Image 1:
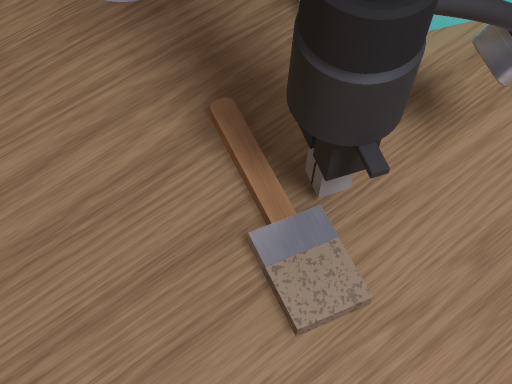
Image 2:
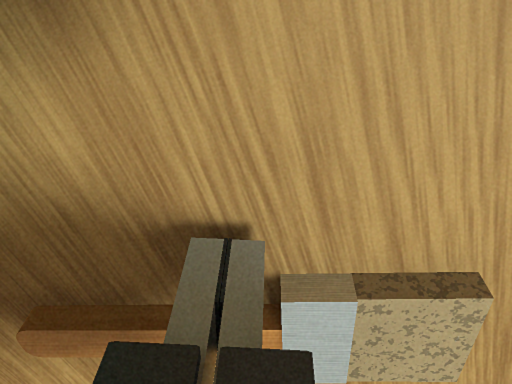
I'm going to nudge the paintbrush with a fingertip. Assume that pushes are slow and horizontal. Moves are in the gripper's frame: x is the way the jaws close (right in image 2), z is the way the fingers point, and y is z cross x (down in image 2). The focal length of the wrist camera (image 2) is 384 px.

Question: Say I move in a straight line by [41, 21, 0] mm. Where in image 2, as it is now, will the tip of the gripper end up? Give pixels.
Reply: [343, 310]

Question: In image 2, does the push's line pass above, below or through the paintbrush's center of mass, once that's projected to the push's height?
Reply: Above it

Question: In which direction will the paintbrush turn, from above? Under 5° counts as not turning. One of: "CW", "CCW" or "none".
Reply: CW
